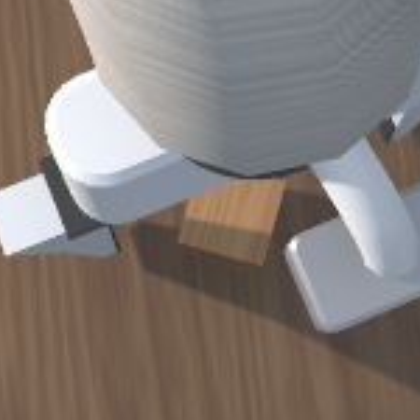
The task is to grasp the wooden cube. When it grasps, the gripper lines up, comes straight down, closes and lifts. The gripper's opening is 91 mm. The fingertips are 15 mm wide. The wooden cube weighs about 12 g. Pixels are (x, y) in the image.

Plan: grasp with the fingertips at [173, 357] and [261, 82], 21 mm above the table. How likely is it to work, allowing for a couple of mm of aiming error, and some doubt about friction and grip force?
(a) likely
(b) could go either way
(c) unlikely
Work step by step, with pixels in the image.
Way in: clear.
The fingers overlap it by 7 mm from their tips.
Width at the pads: 27 mm
Once gripped, the pads press on it head-on.
Weight: about 12 g
Center of mass: [231, 218], 4 mm horizontally from the middle of where it's gripped
The pads can hold that.
Answer: a
